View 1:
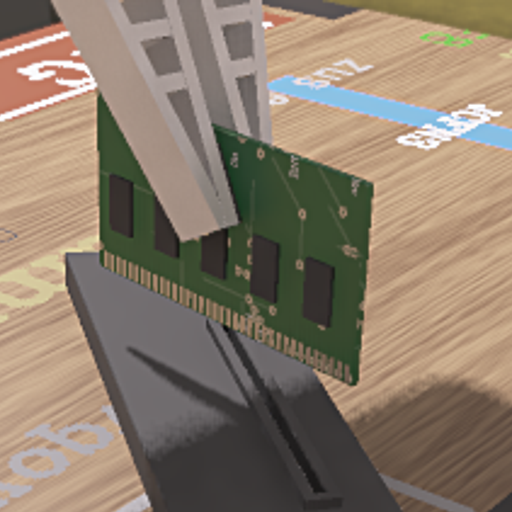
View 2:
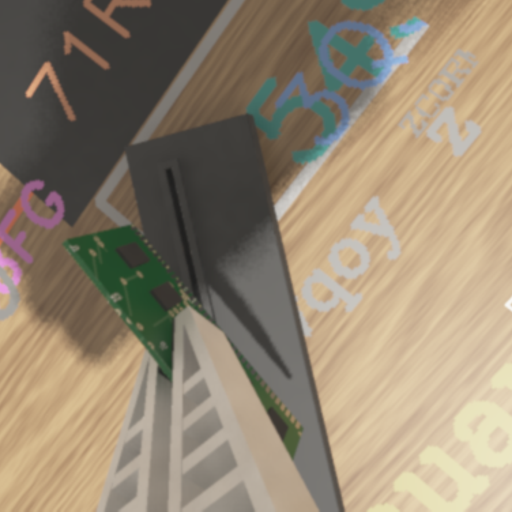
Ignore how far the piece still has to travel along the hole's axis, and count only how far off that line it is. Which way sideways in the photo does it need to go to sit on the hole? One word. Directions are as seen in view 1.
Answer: right
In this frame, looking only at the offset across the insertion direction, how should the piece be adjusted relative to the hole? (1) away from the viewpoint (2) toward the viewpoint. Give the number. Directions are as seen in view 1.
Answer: 2
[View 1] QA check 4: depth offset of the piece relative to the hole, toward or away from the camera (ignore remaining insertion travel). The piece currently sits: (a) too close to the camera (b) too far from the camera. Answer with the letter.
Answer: b
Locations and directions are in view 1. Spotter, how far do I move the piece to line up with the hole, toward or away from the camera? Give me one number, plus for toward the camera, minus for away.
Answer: +7 mm
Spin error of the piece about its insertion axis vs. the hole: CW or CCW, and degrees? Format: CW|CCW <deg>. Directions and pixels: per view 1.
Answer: CCW 29
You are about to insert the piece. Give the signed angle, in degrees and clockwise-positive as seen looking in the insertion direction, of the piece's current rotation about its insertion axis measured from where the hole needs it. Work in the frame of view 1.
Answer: -29°
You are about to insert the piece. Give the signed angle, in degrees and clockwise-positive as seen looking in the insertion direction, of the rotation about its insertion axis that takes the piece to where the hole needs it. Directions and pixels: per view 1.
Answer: +29°
